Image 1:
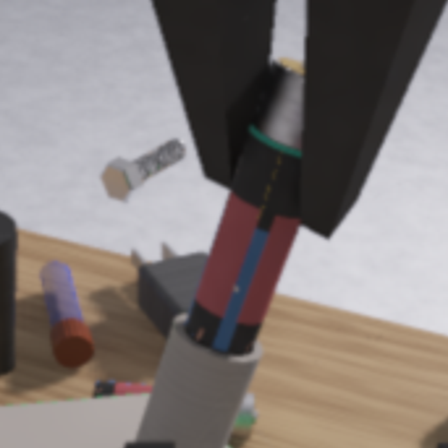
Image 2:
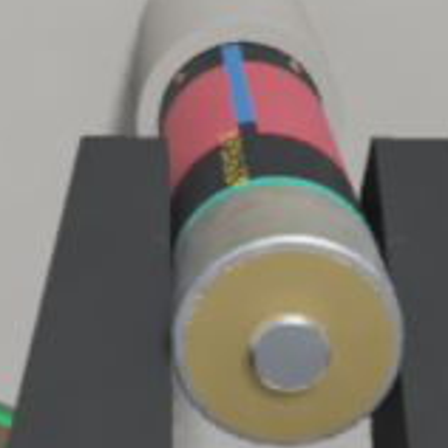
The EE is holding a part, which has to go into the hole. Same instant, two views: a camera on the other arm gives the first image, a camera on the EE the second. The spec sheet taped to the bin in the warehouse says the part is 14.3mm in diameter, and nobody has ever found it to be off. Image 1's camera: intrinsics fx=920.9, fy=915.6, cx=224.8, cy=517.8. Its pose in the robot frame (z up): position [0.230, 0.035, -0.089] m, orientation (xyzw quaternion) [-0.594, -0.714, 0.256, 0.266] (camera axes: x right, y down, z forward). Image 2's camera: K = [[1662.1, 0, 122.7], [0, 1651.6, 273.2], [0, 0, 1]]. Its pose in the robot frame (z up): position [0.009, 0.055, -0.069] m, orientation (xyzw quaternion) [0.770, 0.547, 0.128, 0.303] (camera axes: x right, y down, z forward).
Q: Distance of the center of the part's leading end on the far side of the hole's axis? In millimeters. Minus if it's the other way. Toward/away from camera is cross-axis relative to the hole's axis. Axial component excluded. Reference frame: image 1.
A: 0.1

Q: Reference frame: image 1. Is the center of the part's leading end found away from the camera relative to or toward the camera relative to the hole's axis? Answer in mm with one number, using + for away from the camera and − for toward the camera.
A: 0.1
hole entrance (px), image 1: [218, 336]
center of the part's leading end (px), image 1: [219, 335]
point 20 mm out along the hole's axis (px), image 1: [253, 241]
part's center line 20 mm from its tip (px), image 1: [253, 240]
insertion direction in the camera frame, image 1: [-0.32, 0.77, 0.55]
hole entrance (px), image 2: [240, 122]
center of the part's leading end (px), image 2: [240, 121]
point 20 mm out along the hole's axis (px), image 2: [255, 192]
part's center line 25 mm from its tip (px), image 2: [260, 213]
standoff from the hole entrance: 0.2 mm
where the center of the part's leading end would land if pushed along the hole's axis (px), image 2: [240, 120]
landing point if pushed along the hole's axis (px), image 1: [219, 336]
